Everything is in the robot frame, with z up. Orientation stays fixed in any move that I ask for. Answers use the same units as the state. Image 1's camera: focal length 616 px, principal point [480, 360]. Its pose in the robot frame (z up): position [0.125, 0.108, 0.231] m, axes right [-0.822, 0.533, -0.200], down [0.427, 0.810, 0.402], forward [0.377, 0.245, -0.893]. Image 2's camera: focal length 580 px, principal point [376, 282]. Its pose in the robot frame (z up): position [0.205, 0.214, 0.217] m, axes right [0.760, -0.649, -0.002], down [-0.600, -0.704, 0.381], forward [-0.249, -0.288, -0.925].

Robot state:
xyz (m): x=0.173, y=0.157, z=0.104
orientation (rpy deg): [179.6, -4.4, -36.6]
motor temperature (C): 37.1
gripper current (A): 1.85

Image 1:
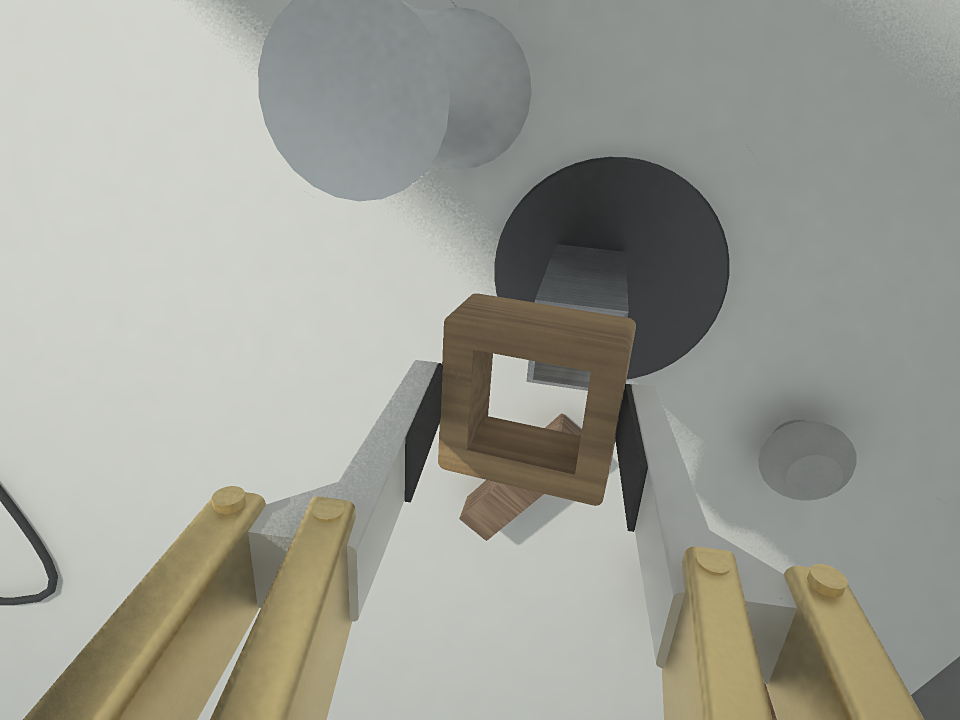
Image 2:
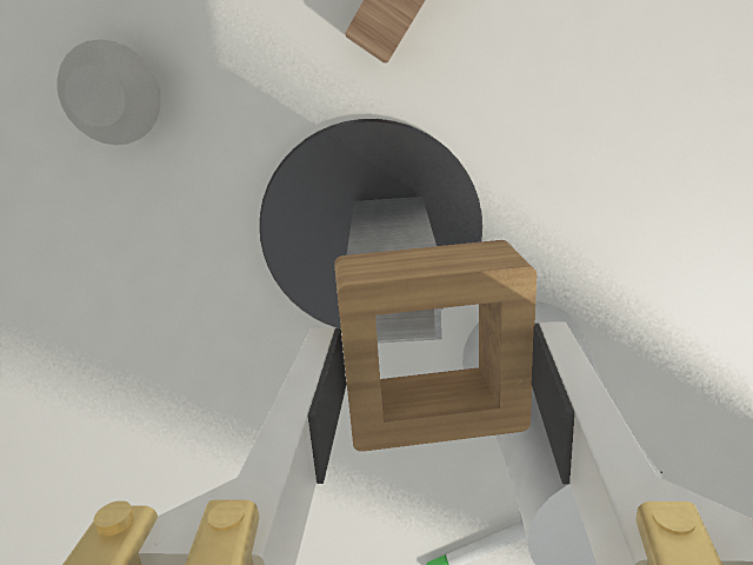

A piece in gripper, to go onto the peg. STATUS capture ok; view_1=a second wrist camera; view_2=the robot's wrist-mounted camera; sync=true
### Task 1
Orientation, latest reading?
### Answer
[179.6, -4.4, -36.6]

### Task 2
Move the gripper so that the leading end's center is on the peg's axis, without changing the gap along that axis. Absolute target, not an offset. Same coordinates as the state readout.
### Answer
x=0.166, y=0.160, z=0.104
